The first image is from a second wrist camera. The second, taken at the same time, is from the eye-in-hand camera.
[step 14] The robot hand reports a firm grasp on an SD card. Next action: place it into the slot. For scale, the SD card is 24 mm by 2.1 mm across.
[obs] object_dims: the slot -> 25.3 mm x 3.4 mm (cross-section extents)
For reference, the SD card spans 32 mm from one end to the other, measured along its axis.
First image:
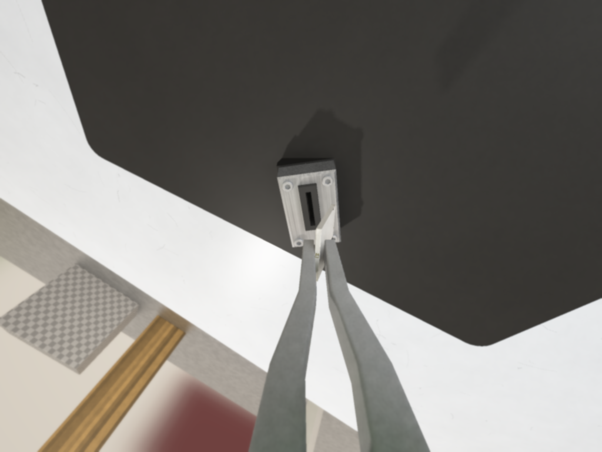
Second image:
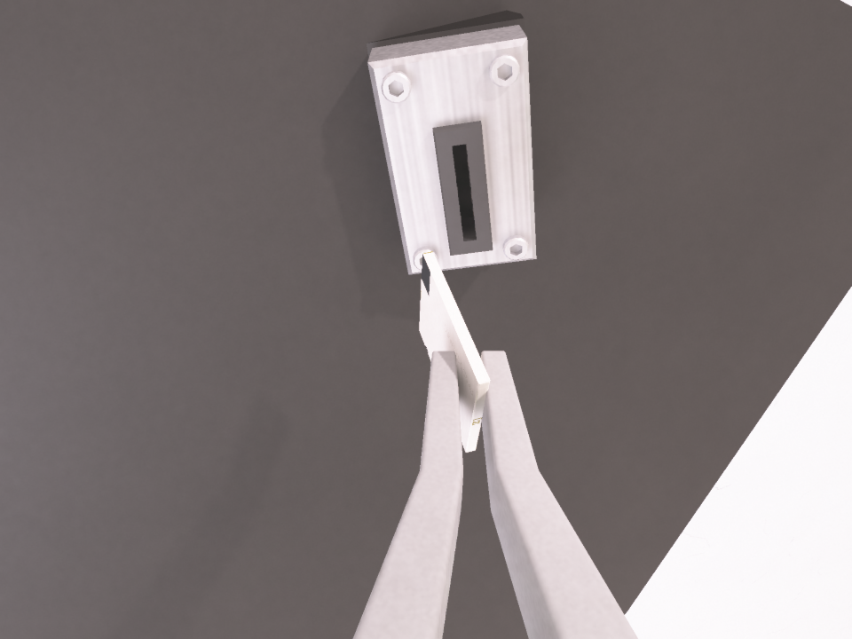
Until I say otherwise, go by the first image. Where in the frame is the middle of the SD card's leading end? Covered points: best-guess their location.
[331, 226]

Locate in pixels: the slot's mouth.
[310, 209]

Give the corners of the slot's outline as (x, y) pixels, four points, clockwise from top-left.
[305, 192], [310, 191], [315, 225], [310, 226]

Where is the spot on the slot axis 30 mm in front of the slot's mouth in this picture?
[312, 240]

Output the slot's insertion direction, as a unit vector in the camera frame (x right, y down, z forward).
[0.00, -0.60, 0.80]

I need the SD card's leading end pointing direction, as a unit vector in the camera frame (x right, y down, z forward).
[0.29, -0.37, 0.88]

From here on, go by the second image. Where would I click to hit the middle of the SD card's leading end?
[425, 292]

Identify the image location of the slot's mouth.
[464, 195]

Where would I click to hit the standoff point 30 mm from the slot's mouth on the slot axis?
[472, 258]

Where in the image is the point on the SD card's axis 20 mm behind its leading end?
[455, 367]

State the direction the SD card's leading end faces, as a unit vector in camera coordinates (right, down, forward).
[-0.29, -0.74, 0.61]

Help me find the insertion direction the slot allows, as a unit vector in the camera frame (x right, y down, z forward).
[0.00, -0.60, 0.80]

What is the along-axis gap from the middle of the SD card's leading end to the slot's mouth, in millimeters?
29.5

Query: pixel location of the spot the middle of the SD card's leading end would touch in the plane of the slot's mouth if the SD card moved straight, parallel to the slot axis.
[425, 227]

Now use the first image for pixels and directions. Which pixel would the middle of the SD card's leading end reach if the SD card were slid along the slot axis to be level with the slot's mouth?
[326, 197]

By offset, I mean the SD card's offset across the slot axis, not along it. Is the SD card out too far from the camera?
No

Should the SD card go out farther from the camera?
Yes

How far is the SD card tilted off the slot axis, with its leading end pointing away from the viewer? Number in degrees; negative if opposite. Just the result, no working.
16

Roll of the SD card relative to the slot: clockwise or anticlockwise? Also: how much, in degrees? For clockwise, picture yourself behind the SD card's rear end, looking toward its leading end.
8° clockwise

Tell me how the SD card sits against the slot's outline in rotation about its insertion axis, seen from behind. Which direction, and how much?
Clockwise, 8 degrees

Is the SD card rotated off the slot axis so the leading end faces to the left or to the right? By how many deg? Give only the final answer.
15° right

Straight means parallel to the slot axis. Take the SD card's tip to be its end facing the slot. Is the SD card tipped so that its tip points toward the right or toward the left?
Its tip points toward the right.

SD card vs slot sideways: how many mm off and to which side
10.7 mm, right

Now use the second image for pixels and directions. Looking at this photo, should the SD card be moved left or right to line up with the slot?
It should be moved right.

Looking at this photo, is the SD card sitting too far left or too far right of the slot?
It's sitting too far left.
